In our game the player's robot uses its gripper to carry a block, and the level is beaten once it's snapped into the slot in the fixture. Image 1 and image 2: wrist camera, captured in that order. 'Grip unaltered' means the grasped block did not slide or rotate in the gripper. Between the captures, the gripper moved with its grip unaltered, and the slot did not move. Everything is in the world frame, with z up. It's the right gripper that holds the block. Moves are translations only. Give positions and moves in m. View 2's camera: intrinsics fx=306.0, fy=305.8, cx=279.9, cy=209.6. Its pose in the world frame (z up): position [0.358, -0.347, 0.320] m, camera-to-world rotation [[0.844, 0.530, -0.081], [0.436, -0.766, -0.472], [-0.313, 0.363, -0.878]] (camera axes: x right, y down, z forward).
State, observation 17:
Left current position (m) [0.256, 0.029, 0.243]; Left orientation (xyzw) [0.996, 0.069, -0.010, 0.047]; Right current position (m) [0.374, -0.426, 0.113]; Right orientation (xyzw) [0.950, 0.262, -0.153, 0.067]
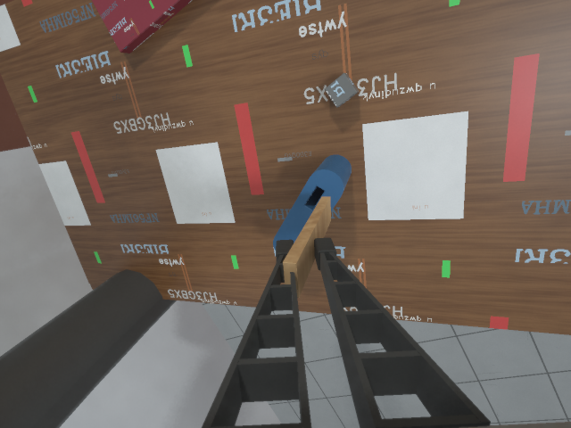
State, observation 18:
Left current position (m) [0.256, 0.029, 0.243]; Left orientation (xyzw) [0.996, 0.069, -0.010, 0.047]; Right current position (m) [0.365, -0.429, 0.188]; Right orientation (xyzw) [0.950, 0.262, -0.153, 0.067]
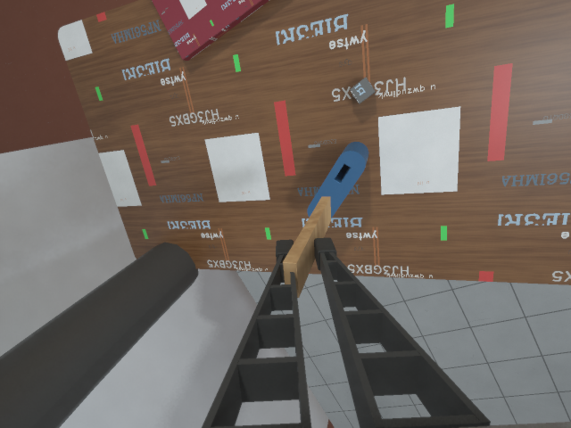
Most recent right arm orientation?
[0.950, 0.262, -0.153, 0.067]
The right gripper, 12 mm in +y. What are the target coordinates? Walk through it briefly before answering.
Now at [0.365, -0.429, 0.188]
Move by [0.000, 0.012, 0.000]
x: 0.365 + 0.000 = 0.365
y: -0.429 + 0.012 = -0.417
z: 0.188 + 0.000 = 0.188
Answer: [0.365, -0.417, 0.188]
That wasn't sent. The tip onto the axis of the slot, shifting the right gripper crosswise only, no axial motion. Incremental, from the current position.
[-0.001, 0.000, 0.000]
